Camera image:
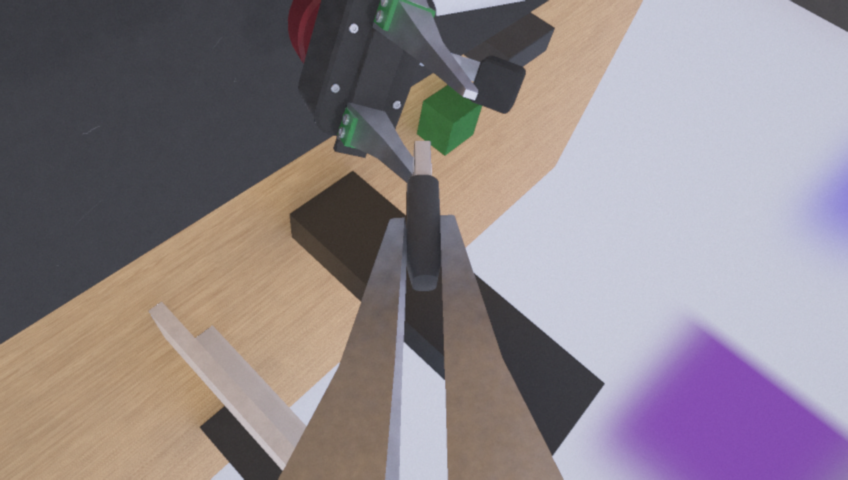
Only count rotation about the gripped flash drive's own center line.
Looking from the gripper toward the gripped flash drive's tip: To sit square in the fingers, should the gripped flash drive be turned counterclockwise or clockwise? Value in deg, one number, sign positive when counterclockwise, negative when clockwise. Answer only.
+8

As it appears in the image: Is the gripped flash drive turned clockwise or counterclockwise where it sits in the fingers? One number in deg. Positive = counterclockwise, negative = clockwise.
-8

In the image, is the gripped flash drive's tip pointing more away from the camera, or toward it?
away
